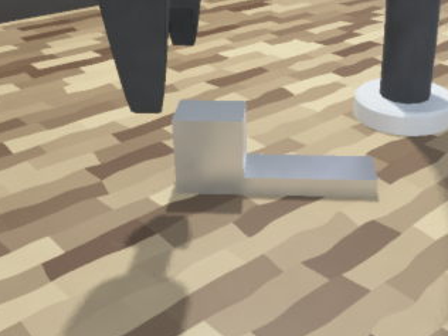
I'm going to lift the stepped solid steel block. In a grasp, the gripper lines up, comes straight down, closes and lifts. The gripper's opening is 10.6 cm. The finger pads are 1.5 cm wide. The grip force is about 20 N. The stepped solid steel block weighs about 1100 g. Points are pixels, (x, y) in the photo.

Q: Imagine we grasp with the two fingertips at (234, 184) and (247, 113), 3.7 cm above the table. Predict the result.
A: It's held firmly, and lifts cleanly.
